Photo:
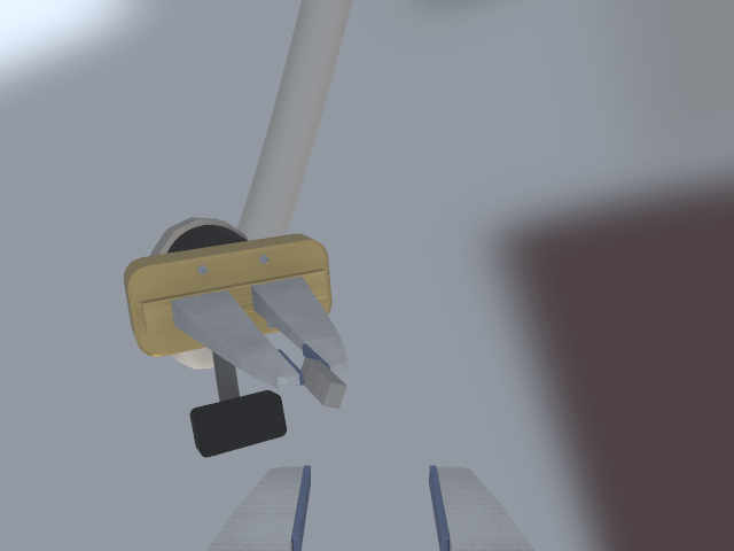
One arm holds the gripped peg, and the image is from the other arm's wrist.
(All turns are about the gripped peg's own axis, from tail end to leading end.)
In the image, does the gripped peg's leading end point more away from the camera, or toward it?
toward
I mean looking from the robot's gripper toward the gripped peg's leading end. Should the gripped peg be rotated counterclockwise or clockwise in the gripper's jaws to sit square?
clockwise
